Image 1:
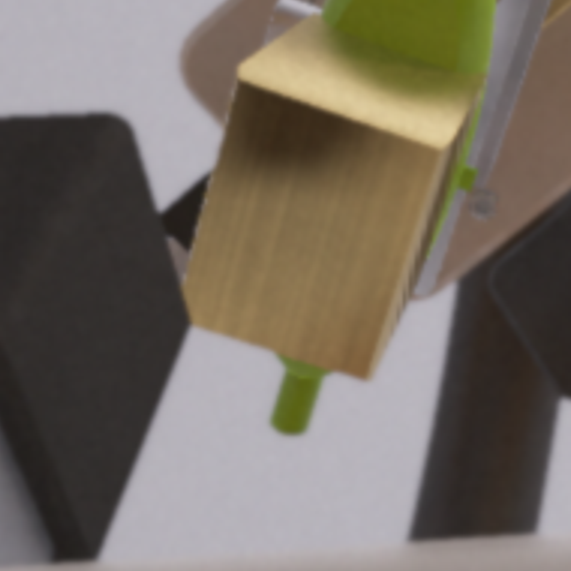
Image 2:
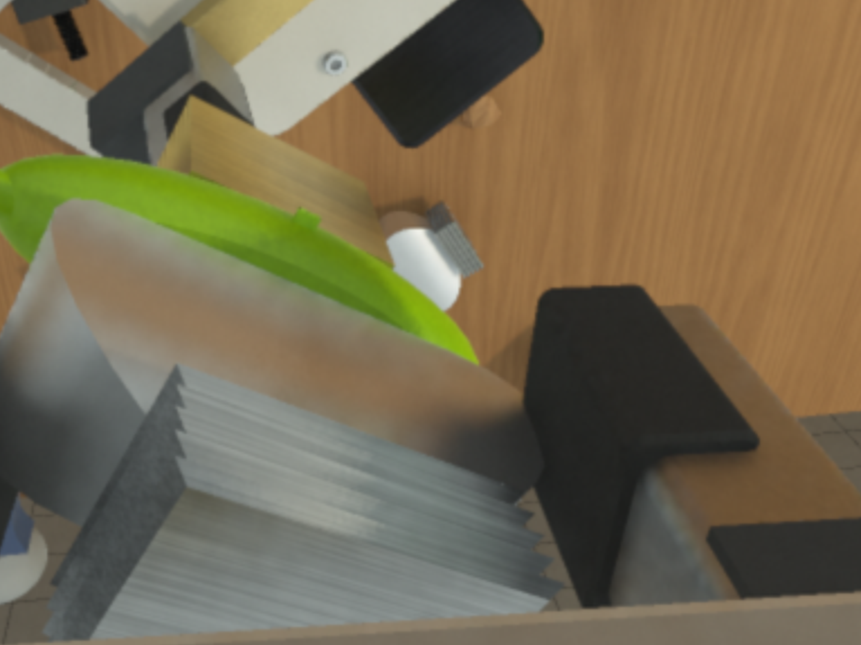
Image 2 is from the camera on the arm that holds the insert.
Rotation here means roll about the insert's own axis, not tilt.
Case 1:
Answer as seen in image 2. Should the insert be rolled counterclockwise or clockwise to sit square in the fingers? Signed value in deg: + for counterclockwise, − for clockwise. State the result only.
30

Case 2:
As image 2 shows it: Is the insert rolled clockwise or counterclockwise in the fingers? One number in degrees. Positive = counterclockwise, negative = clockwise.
-30

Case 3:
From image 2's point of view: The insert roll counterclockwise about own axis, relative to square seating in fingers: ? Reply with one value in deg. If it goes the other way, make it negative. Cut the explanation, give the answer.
-30
